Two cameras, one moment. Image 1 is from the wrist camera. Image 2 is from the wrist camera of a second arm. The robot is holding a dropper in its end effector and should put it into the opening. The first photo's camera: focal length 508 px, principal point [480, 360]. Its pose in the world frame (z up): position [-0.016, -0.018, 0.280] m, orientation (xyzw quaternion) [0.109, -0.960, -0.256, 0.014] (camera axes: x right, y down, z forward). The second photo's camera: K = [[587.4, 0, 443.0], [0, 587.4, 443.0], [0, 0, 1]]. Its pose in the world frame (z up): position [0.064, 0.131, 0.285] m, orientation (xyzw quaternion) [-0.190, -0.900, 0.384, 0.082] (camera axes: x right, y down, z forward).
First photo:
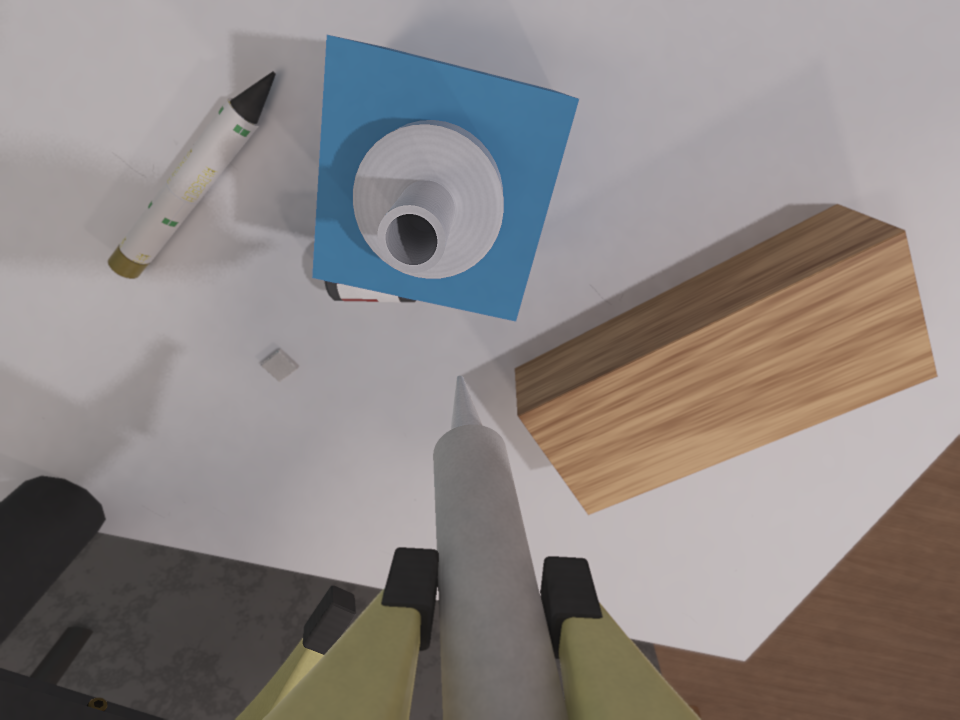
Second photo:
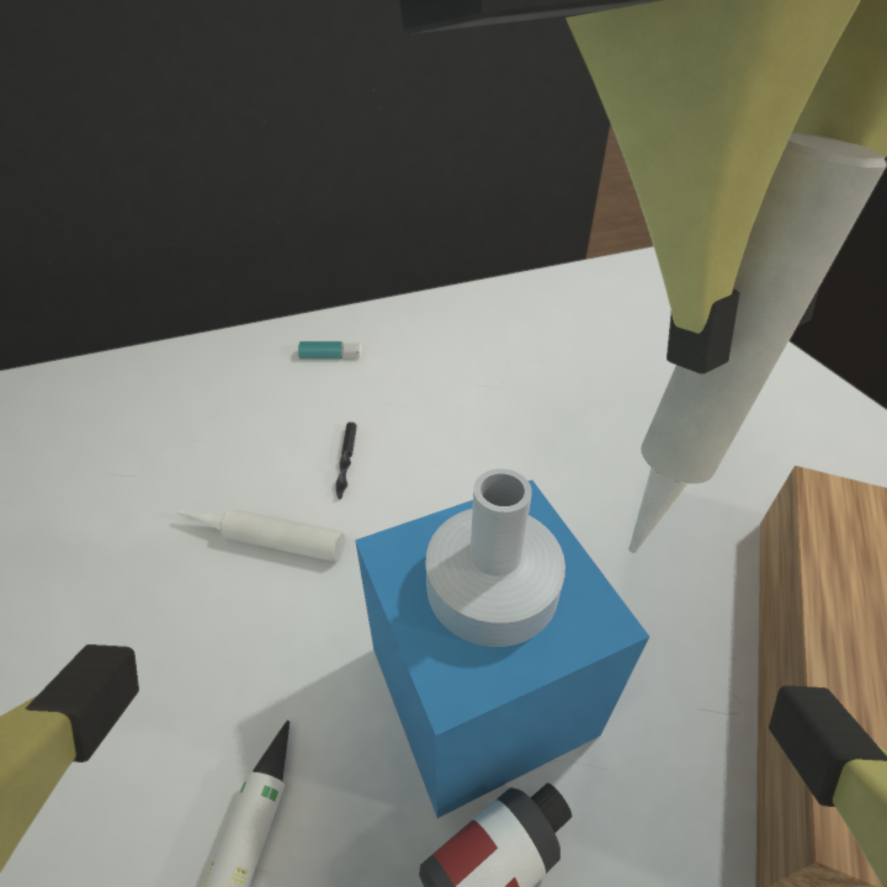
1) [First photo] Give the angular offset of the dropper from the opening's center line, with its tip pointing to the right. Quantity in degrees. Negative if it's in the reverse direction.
-8
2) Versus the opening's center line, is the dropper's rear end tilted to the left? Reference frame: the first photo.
no
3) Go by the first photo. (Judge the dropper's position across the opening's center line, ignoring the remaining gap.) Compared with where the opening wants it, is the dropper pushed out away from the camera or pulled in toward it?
Pushed out
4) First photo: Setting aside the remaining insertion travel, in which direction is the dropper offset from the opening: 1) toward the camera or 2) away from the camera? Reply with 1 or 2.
2
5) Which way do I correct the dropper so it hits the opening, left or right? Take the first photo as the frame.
left
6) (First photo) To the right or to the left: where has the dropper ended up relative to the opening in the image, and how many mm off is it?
To the right, 22.6 mm
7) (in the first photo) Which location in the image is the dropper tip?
[459, 378]
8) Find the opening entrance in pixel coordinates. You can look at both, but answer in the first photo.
[411, 240]
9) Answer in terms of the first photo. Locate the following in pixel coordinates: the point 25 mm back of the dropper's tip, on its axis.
[466, 430]
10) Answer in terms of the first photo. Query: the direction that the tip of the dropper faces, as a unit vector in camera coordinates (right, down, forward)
[-0.10, -0.50, 0.86]
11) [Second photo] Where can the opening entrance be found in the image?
[502, 489]
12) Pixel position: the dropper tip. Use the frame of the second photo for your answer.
[632, 550]
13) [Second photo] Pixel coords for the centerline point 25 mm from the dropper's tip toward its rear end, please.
[664, 485]
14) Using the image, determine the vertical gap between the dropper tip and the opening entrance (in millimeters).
3.5
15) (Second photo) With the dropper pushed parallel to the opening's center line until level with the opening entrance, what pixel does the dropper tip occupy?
[629, 557]
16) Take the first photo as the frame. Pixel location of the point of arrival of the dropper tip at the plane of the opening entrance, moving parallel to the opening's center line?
[460, 372]
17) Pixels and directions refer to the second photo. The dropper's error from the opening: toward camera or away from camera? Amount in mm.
Toward camera, 13.8 mm.
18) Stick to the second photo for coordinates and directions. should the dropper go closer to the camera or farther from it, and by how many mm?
farther from the camera, 13.8 mm
